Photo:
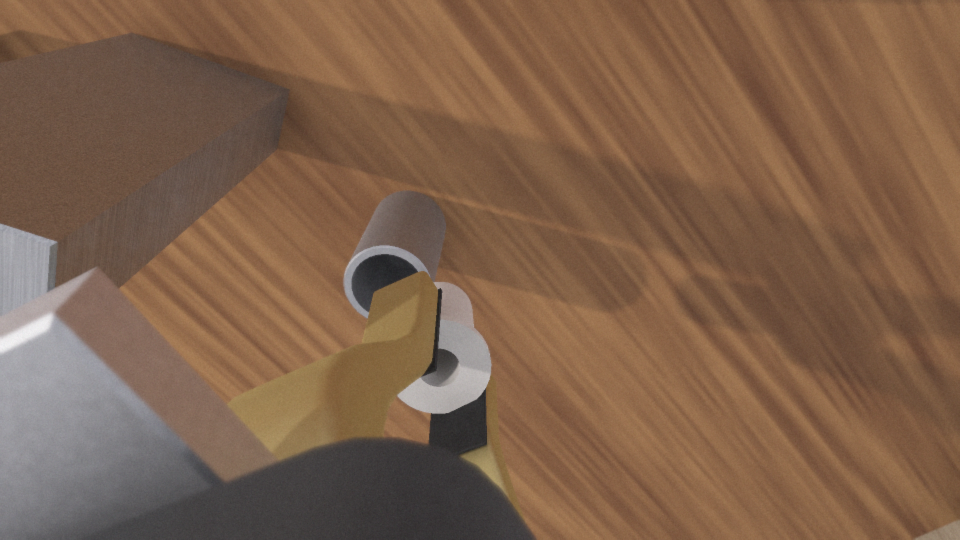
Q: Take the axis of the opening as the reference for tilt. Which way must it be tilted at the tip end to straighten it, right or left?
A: right
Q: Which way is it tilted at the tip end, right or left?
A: left
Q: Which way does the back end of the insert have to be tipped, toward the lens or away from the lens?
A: Away from the lens
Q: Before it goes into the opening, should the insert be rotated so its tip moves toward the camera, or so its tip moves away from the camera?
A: It should be rotated so its tip moves toward the camera.
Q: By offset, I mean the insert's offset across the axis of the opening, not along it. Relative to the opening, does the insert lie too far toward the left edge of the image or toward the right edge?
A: It lies too far toward the right edge.
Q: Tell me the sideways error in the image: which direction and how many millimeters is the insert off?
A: Right, 13 mm
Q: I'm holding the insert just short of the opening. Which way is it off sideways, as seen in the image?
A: Right.
